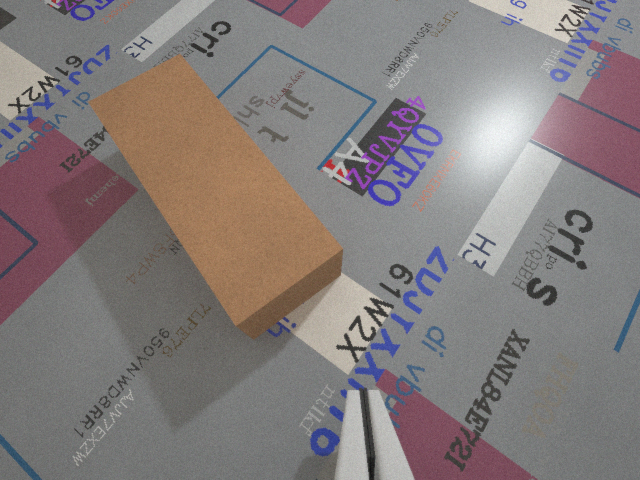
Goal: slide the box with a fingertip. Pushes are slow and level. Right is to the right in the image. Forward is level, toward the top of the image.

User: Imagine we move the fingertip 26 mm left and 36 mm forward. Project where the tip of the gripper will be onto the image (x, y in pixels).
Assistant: (282, 287)

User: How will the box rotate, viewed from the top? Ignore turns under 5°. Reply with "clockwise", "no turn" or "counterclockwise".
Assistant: no turn
